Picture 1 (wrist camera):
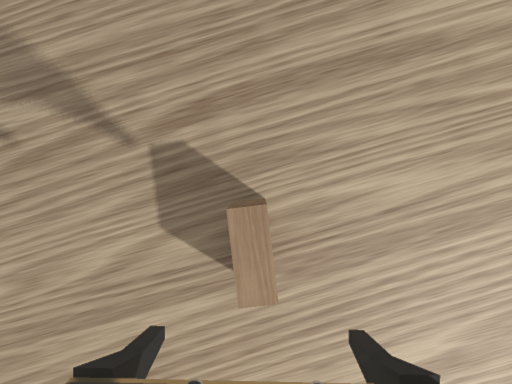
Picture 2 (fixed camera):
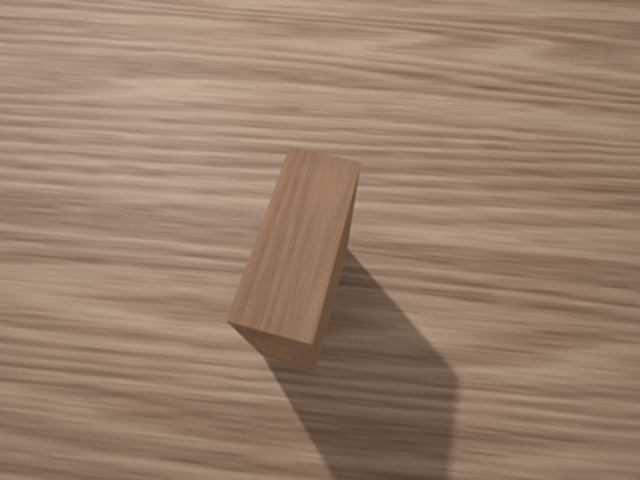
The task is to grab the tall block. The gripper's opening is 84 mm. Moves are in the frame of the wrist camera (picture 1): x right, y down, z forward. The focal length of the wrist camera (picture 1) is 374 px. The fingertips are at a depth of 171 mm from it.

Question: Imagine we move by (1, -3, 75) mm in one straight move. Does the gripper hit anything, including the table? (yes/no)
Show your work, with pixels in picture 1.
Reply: Path of the gripper's tip: (256, 333) to (257, 286)
Height above the table: 169 mm to 93 mm
Nothing is in the way.
Answer: no
